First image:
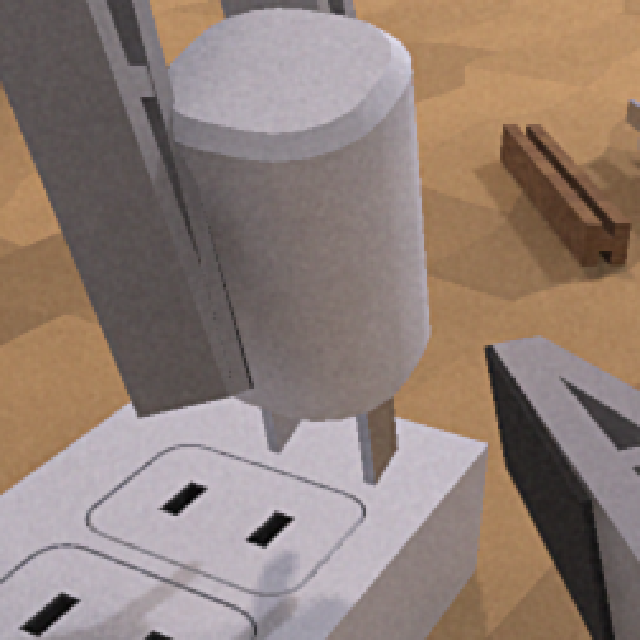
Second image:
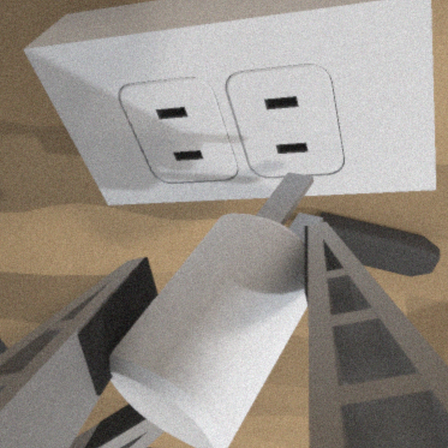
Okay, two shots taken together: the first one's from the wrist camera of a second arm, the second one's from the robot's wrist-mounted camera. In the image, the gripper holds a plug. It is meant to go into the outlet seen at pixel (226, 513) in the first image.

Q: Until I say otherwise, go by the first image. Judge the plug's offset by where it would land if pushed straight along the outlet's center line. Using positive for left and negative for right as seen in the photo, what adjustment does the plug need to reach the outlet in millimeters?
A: +12.9 mm
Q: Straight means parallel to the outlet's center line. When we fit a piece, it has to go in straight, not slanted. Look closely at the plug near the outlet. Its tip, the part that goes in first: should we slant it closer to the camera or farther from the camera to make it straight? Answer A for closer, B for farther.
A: A
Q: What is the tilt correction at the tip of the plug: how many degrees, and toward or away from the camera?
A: 18° toward the camera
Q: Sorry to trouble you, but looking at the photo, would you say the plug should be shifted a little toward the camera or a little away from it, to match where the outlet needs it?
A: away
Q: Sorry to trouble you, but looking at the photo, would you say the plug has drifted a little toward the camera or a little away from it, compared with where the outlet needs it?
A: toward
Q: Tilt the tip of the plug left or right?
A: Left
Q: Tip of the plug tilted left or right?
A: Right
